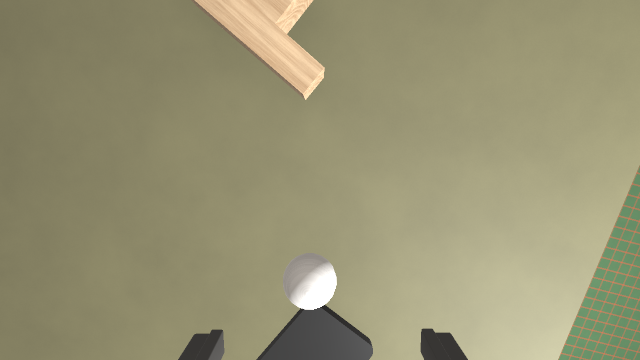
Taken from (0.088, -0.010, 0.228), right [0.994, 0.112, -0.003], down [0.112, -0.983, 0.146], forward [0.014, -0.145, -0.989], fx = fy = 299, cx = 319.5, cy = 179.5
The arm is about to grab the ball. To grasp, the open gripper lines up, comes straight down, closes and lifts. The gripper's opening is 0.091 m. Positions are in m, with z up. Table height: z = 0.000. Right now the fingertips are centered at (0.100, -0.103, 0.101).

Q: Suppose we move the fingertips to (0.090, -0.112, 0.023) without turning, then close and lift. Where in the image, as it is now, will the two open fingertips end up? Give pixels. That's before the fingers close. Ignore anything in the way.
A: (244, 277) and (370, 276)

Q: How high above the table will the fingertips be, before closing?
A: 0.023 m

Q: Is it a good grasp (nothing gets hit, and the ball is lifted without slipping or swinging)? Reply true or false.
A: true

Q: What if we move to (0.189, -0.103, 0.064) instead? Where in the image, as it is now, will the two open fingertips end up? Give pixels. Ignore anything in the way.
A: (395, 314) and (549, 313)

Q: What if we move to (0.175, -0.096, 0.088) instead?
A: (381, 325) and (560, 324)

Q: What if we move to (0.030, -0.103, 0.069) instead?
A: (120, 289) and (280, 288)

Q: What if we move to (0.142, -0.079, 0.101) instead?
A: (320, 303) and (521, 302)

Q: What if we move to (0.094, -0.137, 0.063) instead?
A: (230, 347) and (380, 346)

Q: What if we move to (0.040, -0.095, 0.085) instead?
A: (119, 292) and (296, 291)

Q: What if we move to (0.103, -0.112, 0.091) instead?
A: (235, 343) and (417, 342)
